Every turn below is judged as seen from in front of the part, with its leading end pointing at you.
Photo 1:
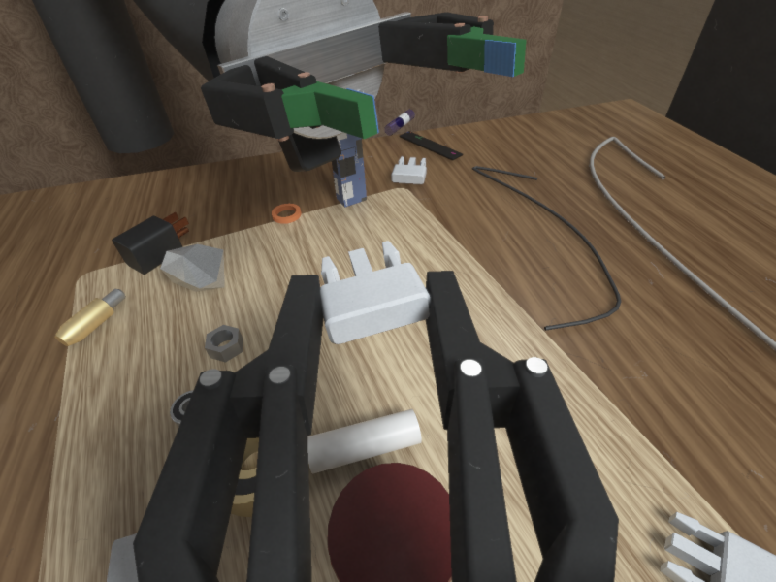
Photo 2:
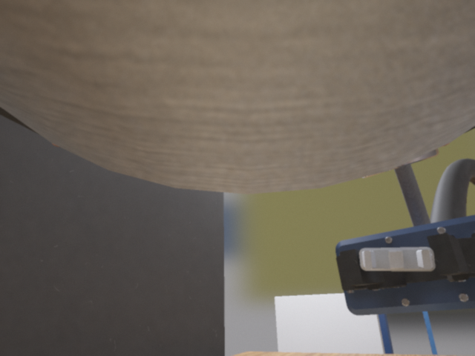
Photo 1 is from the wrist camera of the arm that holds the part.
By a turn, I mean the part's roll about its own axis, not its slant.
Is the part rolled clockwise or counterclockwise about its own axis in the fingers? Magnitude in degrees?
9° clockwise
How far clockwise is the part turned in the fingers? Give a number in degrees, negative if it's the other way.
9
